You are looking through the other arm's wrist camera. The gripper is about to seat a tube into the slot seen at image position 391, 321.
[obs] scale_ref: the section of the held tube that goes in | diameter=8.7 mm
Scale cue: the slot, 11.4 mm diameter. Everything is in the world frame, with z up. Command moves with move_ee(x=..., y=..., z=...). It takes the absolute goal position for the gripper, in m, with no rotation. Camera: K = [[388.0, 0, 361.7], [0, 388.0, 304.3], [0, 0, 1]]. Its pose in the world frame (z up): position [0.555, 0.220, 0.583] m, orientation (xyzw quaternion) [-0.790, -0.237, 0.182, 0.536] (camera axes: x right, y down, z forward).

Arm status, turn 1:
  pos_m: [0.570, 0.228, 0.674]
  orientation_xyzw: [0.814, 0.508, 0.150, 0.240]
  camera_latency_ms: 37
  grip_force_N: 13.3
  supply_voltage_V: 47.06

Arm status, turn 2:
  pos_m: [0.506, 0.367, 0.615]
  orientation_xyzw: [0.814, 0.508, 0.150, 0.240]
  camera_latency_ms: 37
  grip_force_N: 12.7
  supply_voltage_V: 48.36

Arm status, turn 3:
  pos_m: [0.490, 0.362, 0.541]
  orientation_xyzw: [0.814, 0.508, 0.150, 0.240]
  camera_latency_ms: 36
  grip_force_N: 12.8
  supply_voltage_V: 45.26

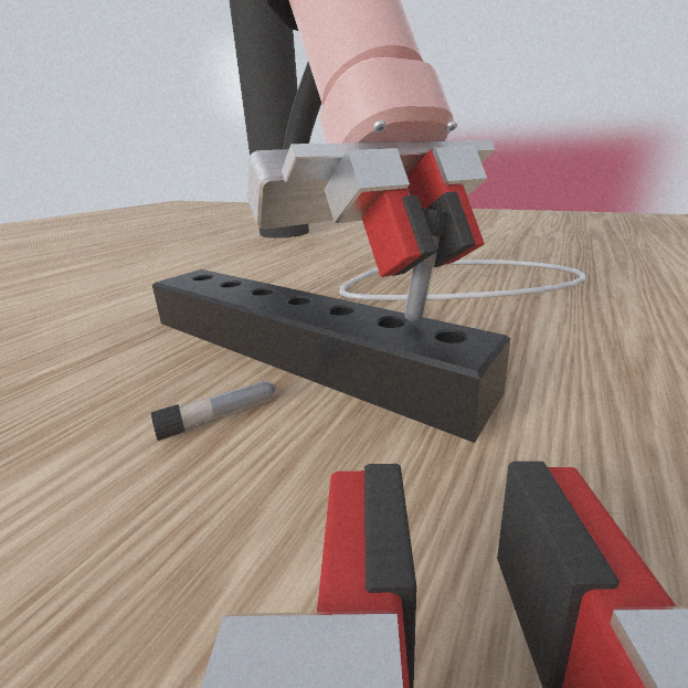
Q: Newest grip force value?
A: 12.8 N

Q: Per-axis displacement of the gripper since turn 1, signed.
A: [-0.080, 0.134, -0.133]

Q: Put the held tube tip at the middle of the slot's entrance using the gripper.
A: move_ee(x=0.480, y=0.360, z=0.540)
